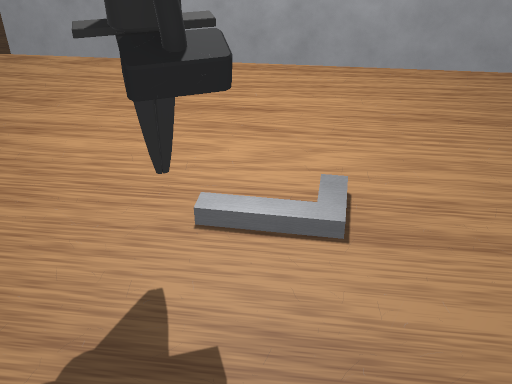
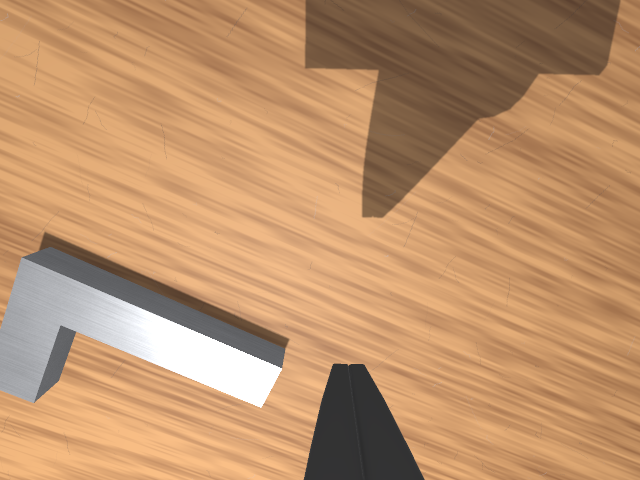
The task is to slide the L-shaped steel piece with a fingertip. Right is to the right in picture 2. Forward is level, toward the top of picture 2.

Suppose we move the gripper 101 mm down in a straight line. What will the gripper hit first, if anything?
The table
